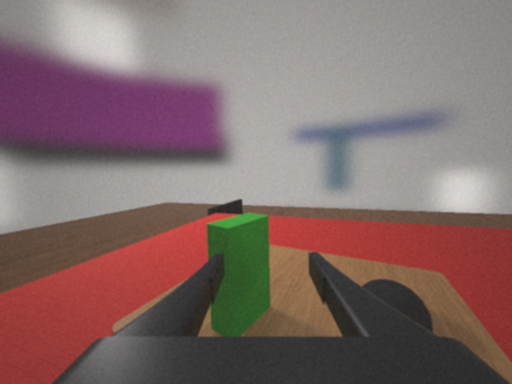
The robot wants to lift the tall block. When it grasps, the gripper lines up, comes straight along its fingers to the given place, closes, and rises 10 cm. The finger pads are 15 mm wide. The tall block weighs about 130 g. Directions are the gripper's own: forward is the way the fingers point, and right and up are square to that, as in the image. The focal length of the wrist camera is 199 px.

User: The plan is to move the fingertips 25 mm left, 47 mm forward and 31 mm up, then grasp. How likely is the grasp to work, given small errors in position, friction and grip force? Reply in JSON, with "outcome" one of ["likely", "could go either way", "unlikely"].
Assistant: {"outcome": "unlikely"}
